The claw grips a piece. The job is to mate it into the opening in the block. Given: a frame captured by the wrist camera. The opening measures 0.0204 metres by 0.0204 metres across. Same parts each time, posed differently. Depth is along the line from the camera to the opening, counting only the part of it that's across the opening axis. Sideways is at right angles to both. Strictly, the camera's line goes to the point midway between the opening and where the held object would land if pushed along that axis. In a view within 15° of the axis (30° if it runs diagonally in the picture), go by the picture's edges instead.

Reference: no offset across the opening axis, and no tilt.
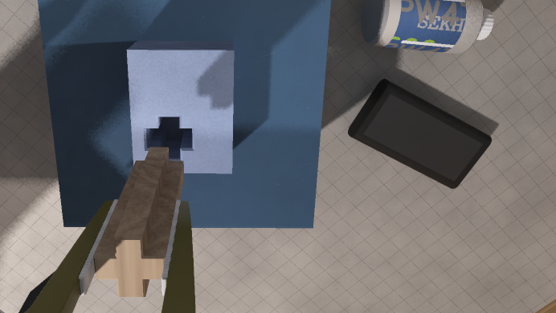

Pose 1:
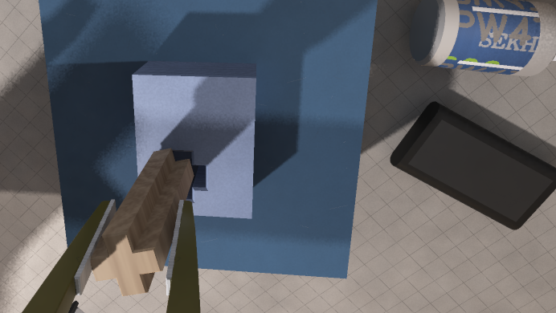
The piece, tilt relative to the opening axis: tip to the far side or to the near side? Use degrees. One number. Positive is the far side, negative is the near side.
+2
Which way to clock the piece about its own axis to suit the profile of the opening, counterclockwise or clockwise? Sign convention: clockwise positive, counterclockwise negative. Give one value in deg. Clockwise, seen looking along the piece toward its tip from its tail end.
+14
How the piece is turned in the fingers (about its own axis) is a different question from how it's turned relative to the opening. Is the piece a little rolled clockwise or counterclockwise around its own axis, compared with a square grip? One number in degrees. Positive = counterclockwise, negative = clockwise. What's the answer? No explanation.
+14
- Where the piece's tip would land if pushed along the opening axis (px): [170, 167]
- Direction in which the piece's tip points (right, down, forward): [0.09, -0.24, 0.97]

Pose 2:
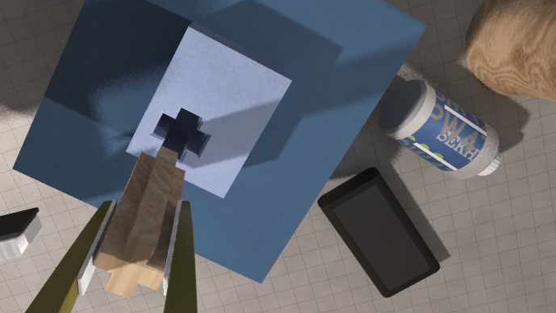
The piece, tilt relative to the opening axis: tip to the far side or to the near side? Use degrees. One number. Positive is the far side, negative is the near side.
-2
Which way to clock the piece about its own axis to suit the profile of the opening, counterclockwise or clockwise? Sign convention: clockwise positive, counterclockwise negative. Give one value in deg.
+2
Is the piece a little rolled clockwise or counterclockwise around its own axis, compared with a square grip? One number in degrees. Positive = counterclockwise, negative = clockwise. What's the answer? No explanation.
-26
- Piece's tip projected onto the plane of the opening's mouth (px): [164, 155]
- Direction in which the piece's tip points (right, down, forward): [0.00, -0.27, 0.96]

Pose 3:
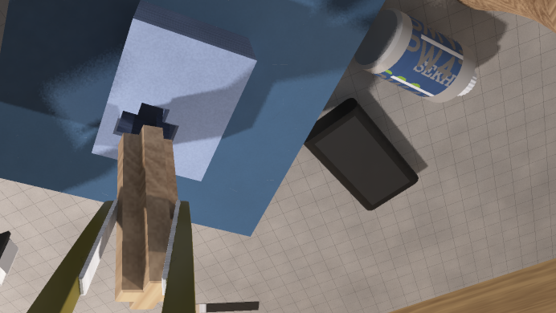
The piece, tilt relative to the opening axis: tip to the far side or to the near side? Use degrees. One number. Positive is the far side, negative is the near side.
-15
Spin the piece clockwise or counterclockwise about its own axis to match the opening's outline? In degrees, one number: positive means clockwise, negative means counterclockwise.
-1
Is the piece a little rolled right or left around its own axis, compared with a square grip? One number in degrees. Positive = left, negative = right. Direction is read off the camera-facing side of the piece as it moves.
-24
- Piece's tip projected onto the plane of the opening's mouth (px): [147, 131]
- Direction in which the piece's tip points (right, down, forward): [-0.16, -0.68, 0.72]

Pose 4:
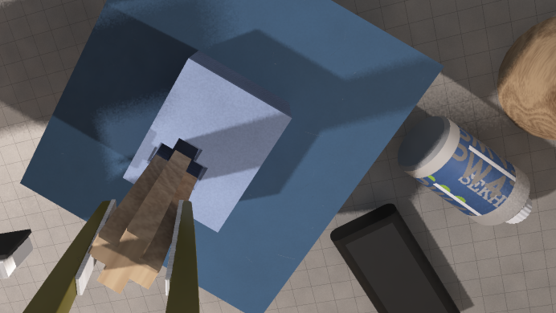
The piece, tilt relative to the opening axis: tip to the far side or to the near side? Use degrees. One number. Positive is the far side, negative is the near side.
0
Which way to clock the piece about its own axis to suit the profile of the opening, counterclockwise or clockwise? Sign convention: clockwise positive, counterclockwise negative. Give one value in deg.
0
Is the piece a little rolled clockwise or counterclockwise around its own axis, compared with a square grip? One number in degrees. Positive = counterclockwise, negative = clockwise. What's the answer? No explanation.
-29
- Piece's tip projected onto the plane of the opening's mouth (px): [177, 164]
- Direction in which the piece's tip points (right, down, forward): [0.12, -0.21, 0.97]

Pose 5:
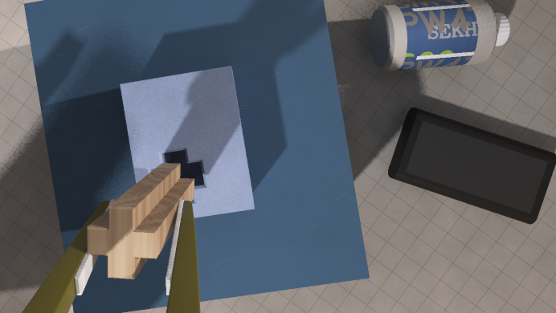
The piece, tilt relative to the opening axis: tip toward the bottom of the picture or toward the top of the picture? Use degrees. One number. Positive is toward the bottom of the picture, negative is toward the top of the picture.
-1
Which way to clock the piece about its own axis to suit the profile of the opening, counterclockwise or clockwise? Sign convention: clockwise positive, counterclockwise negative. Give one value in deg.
-10
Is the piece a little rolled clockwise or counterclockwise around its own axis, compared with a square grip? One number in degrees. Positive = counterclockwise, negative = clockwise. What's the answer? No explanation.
0
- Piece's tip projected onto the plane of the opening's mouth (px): [174, 182]
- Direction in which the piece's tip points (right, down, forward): [0.11, -0.01, 0.99]

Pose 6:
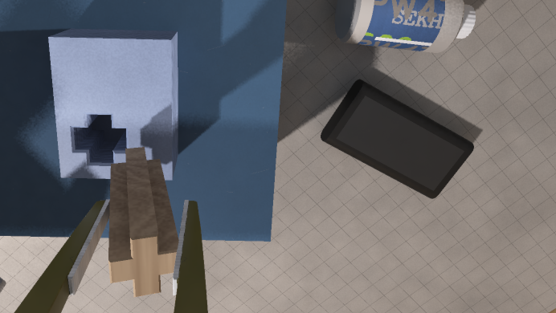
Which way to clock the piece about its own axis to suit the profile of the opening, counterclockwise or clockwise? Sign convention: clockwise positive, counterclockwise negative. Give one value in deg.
+1
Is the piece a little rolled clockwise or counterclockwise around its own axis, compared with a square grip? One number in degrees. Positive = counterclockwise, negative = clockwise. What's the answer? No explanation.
0
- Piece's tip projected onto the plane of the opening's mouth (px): [140, 158]
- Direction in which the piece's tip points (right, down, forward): [-0.24, -0.27, 0.93]

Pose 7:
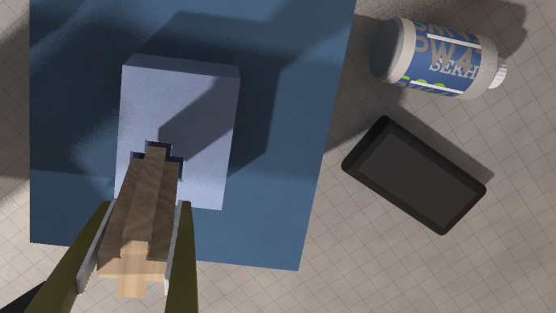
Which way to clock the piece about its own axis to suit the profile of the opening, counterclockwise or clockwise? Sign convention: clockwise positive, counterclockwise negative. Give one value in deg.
-1
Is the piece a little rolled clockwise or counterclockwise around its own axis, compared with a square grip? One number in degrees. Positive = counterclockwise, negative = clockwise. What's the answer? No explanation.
-8
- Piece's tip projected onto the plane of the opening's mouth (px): [158, 156]
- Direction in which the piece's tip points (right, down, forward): [-0.05, -0.28, 0.96]
